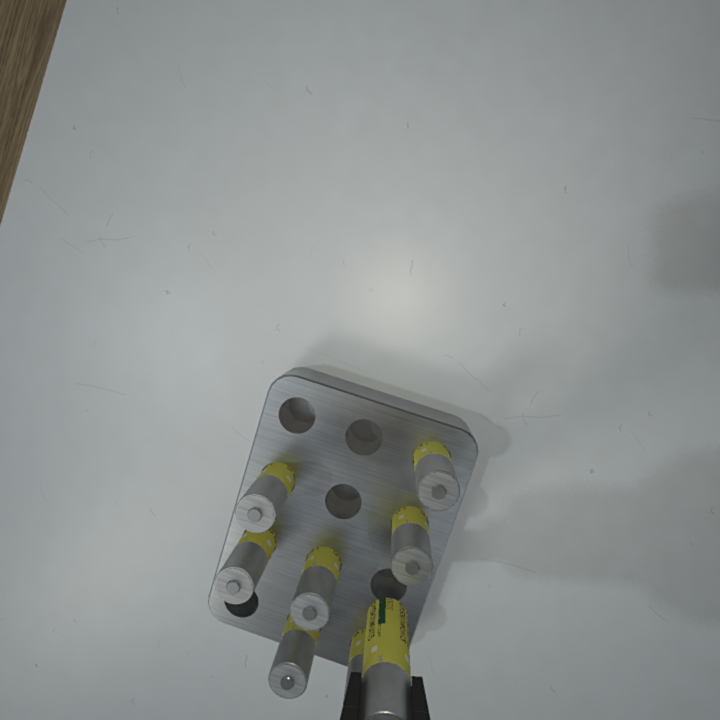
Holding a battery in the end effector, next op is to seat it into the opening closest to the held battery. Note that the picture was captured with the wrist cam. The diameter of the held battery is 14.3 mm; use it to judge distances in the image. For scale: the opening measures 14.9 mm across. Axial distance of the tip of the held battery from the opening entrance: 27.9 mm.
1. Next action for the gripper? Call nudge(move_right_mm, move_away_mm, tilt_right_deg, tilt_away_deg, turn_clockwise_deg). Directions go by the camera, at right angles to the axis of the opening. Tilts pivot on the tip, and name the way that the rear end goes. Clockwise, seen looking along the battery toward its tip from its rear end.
nudge(0.0, 5.9, 0, 2, 0)
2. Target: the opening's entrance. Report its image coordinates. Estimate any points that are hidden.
(388, 585)
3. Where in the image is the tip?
(387, 616)
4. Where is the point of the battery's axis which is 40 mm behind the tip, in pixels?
(385, 707)
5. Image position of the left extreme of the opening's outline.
(370, 584)
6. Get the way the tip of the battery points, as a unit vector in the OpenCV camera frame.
[0.08, -0.08, 0.99]
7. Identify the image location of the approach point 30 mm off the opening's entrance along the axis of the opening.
(386, 635)
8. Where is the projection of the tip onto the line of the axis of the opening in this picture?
(387, 631)
